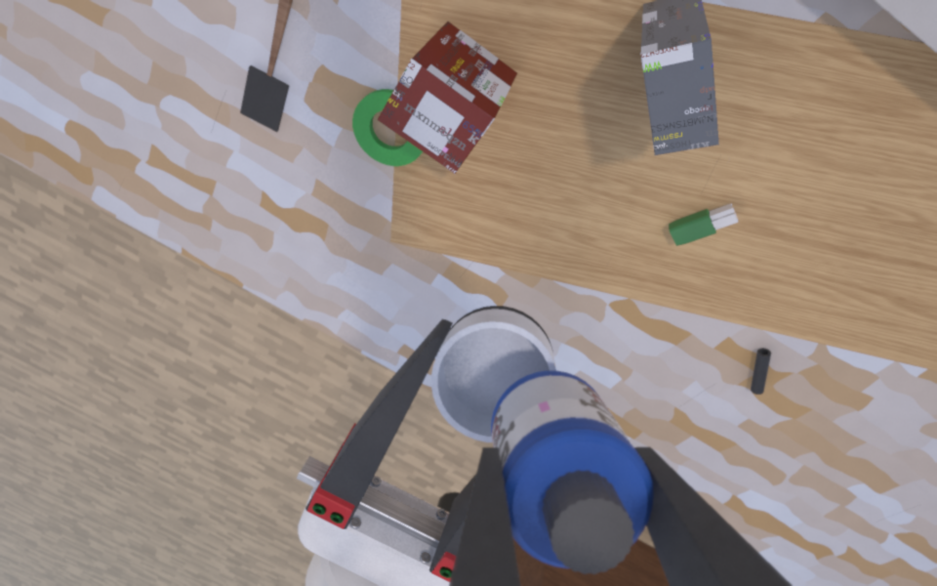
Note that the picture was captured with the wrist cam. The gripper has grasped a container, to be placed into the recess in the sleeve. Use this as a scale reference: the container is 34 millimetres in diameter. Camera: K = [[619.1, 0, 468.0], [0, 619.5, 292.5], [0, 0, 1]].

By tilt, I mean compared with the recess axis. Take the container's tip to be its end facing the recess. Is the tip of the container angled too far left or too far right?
Too far left

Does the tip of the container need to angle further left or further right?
Further right

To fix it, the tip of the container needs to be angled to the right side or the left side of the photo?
It needs to be angled to the right side.

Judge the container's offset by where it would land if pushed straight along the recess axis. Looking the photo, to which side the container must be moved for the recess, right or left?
Left

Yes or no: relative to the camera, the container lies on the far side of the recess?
Yes

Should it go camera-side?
Yes.
